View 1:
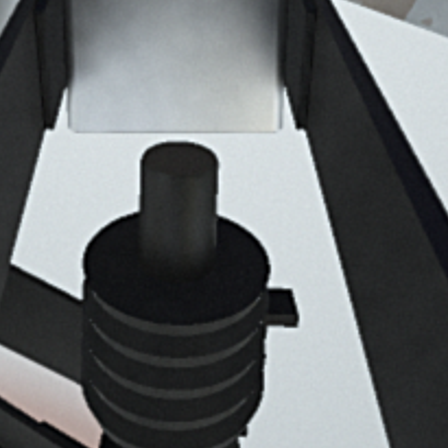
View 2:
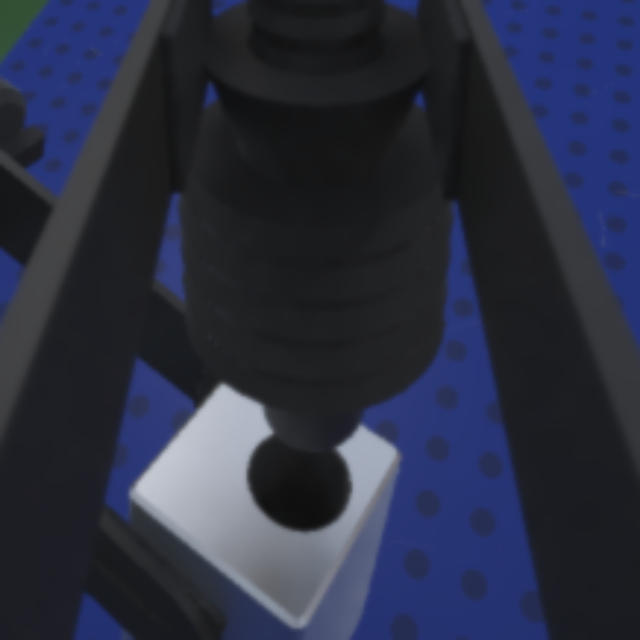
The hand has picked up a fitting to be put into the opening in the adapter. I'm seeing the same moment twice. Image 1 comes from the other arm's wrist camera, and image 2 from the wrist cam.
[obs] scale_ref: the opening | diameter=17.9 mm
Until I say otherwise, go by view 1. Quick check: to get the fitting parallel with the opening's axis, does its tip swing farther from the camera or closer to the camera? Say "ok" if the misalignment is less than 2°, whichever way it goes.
closer
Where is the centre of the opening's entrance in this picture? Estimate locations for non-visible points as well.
[183, 75]
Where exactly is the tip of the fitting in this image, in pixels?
[179, 157]
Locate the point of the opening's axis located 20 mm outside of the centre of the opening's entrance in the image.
[183, 161]
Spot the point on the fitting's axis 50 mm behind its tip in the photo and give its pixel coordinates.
[172, 367]
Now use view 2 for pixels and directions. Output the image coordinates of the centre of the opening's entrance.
[299, 477]
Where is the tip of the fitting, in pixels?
[313, 408]
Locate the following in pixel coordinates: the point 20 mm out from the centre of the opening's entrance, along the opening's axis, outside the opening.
[313, 400]
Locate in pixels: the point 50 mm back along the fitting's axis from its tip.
[314, 162]
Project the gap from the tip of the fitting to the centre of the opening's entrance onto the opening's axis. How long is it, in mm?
19 mm
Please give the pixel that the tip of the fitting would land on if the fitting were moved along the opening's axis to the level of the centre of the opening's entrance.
[299, 482]
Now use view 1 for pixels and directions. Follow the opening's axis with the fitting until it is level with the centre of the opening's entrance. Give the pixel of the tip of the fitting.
[180, 74]
